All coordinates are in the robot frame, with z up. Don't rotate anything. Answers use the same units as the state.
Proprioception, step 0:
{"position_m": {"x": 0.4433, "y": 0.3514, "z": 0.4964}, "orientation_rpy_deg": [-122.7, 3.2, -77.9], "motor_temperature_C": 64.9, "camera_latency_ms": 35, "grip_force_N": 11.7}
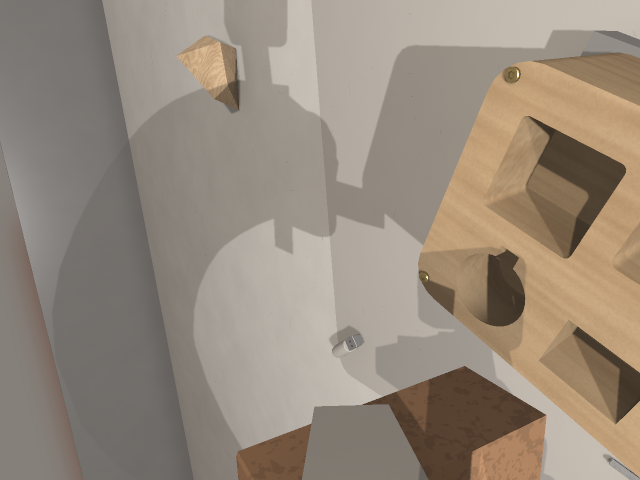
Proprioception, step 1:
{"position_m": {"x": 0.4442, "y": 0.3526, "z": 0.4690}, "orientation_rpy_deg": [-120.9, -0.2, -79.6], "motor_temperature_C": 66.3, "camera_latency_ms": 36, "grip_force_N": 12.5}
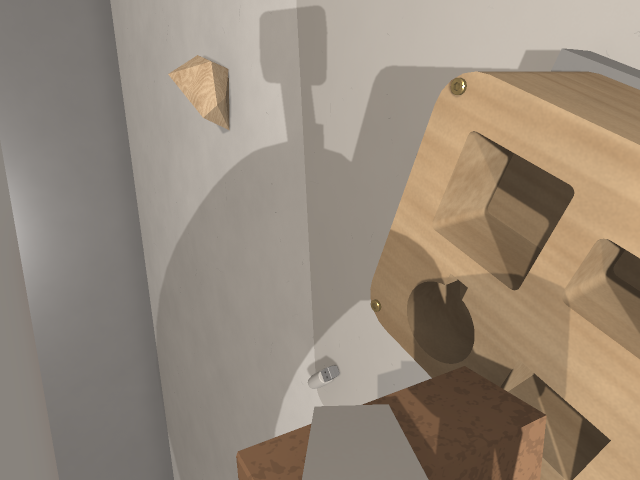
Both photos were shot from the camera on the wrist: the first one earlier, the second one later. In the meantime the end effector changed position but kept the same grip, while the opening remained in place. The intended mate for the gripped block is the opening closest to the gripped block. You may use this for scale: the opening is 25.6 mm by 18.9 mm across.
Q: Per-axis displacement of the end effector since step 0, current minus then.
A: {"x": 0.0009, "y": 0.0012, "z": -0.0274}
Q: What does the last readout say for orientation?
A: [-120.9, -0.2, -79.6]
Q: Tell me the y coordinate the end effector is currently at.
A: 0.3526 m
